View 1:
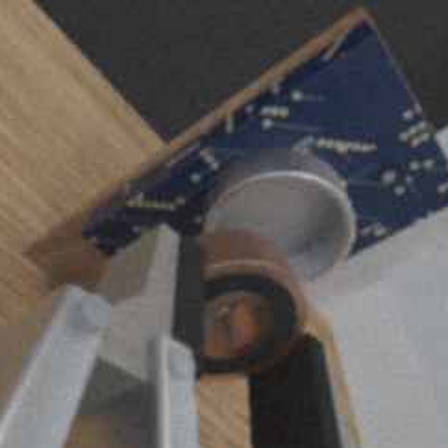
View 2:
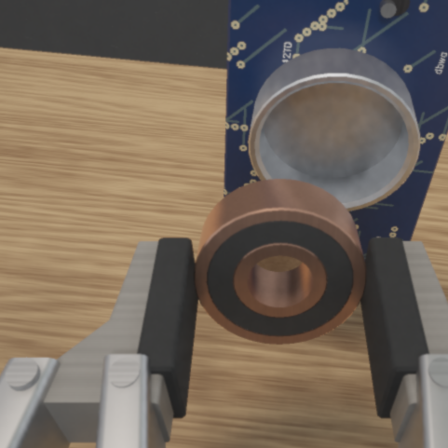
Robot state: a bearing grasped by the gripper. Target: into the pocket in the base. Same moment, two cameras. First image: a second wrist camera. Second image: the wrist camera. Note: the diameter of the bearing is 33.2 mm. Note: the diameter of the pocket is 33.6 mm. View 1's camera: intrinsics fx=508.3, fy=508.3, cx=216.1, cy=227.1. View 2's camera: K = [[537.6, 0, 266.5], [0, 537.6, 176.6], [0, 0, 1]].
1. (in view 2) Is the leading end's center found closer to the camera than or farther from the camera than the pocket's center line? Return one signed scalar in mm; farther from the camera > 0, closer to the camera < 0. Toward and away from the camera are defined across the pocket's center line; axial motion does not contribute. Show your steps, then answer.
View 2: leading end at [279, 248], pocket at [332, 150]
View 1: leading end at [220, 292], pocket at [279, 237]
Let g be the gap along the axis, d the offset away from view 2's camera, and s the offset to the right in view 2
s ≈ -11.0 mm
In view 2 it looks 20.0 mm out along the axis: 0.59 g + 0.81 d + 0.06 s = 20.0
In view 1 it looks -14.7 mm across the axis (right is positive): -0.86 d + 0.51 s = -14.7
Solving: g = 20.5 mm, d = 10.6 mm
Final answer: +10.6
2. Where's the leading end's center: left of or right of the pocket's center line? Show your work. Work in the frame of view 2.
Leading end at [279, 248], pocket at [332, 150]
Gap along the axis ≈ 20.6 mm
Pushed straight in, it lands at [284, 185]
Its miss has a component of 47.5 px left
Scale that way ≈ 4.31 px/mm
Offset = 47.5 / 4.31 = 11.0 mm
Final answer: Left
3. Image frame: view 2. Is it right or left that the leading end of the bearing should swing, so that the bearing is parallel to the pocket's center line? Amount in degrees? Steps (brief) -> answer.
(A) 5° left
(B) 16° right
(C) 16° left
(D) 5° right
Leading end at [279, 248]
10 mm back along its center line: [280, 278]
If it were straight, that would be at [276, 285]
The difference has a component of 4.1 px right
At about 5.14 px/mm, that's 4.1 / 5.14 = 0.8 mm
Its tail end leans asin(0.8 / 10) = 5° that way, so its leading end points left
Final answer: D
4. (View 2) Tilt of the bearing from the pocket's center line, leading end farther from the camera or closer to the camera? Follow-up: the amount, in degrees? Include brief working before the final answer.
If it were straight, the bearing would be seen about 46° from end-on
It's seen about 36° from end-on
Its tail end leans 46 - 36 = 10° closer to the camera, so its leading end points farther from the camera
Final answer: 10° farther
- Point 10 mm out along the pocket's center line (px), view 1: [283, 263]
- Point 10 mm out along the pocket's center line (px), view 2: [333, 178]
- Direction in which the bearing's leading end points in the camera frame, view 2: [0.00, -0.48, 0.88]
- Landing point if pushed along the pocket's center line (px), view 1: [219, 235]
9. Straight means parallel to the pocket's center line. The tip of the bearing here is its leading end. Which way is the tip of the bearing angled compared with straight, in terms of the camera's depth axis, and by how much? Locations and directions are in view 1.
Away from the camera, 2°
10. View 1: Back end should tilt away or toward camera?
away
